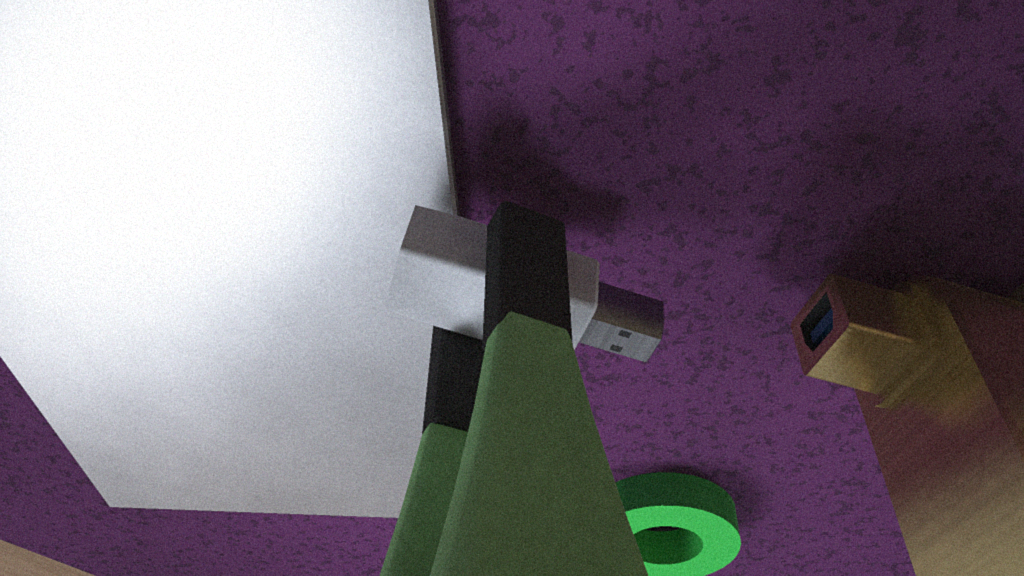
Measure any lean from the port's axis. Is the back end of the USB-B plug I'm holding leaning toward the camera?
No.

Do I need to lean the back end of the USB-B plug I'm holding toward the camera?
Yes.

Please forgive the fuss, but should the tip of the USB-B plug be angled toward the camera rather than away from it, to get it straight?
No

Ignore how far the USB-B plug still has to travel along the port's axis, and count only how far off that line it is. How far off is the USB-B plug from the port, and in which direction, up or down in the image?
8.4 mm down

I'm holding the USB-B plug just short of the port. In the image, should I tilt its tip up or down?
Up
